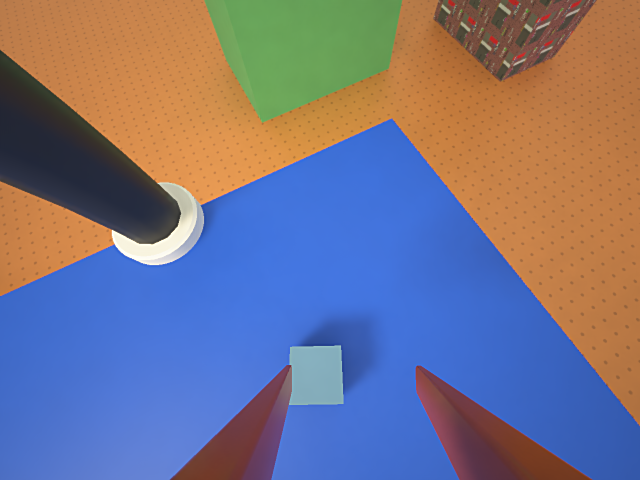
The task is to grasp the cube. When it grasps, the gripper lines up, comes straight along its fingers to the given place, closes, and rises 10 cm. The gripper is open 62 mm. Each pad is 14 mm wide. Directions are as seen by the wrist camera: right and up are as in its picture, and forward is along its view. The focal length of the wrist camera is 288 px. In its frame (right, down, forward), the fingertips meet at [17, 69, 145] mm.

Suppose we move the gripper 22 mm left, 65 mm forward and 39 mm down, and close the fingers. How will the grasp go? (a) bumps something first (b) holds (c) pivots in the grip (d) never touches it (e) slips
d

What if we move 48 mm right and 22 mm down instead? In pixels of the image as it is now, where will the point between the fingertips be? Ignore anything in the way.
[449, 421]

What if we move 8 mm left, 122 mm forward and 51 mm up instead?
[329, 260]

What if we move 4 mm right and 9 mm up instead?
[361, 360]
